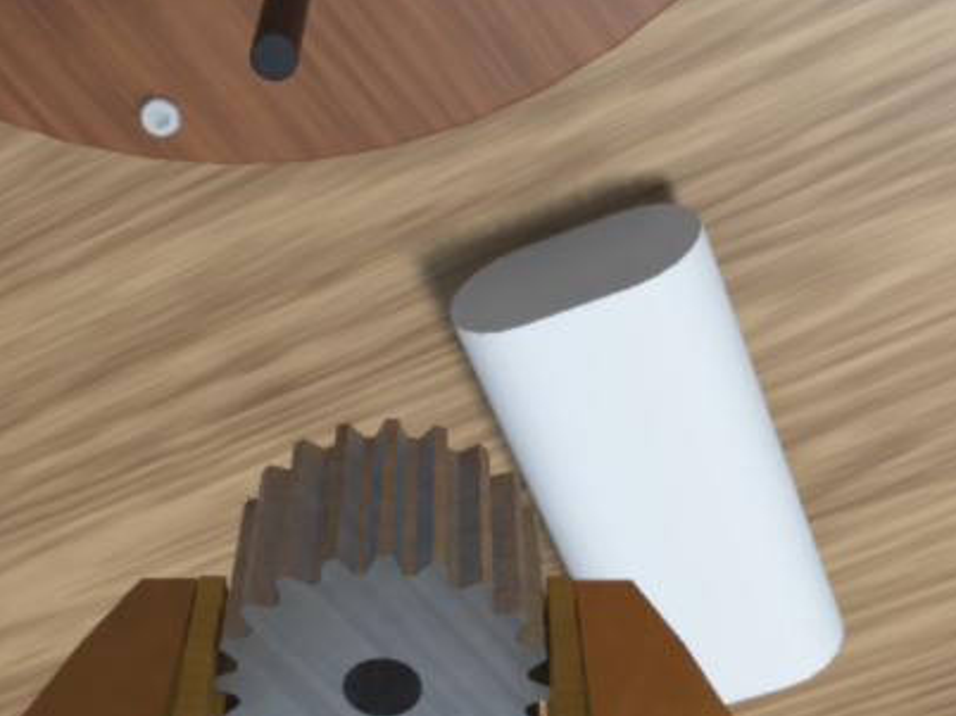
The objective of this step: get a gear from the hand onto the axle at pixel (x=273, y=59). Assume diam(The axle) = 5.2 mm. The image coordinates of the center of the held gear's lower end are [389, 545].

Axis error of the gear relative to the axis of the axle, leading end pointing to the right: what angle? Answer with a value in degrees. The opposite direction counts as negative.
0
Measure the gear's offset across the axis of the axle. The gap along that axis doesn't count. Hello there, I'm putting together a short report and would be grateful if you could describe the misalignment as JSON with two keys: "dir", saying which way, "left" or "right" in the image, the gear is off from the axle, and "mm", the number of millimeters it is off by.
{"dir": "right", "mm": 16.1}
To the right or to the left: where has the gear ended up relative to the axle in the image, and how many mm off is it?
To the right, 16.1 mm
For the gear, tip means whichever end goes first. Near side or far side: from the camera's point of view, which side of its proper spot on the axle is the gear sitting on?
Far side
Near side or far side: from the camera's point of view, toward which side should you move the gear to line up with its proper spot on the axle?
Near side
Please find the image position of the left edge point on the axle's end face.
[249, 55]
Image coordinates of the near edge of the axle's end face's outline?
[275, 35]
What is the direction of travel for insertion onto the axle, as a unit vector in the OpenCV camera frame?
[0.03, -0.60, 0.80]
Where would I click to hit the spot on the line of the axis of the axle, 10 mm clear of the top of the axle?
[265, 97]
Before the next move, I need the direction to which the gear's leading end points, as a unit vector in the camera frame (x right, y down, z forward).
[0.03, -0.60, 0.80]
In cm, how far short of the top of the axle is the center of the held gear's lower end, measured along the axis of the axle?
6.13 cm
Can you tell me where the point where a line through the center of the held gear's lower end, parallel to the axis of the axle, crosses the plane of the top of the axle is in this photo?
[405, 209]
